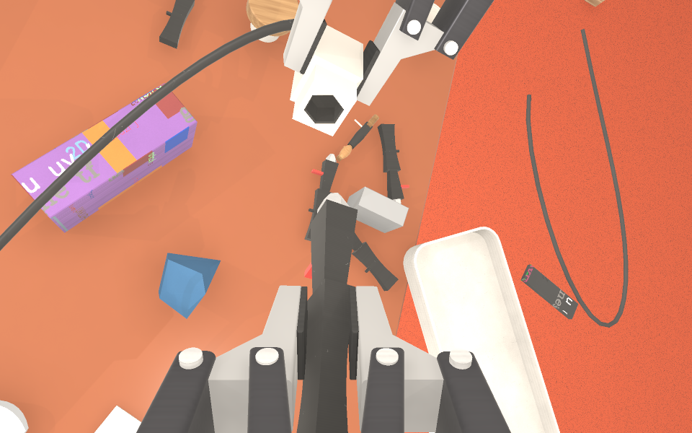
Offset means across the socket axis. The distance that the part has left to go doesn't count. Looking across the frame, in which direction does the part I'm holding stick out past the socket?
To the right.
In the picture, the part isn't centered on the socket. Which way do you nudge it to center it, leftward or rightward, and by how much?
Leftward, 5.6 mm
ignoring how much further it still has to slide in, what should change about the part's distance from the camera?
make it closer
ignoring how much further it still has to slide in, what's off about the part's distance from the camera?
it's too far
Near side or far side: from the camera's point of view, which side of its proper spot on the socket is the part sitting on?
Far side
